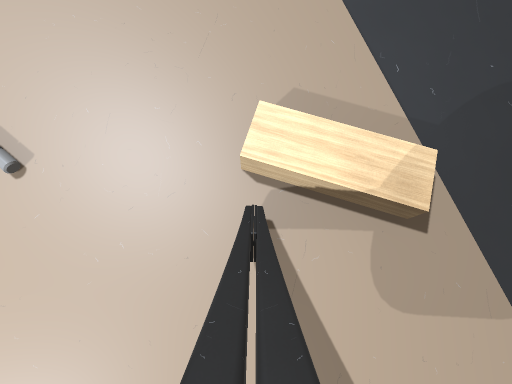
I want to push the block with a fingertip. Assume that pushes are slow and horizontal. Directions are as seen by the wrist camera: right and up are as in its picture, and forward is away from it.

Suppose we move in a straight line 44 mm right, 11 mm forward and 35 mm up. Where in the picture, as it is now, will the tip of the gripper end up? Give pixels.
(328, 156)

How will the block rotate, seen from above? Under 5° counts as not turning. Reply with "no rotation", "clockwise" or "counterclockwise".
clockwise

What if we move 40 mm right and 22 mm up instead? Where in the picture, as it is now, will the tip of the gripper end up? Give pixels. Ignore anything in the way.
(326, 177)

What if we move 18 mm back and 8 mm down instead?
(253, 238)
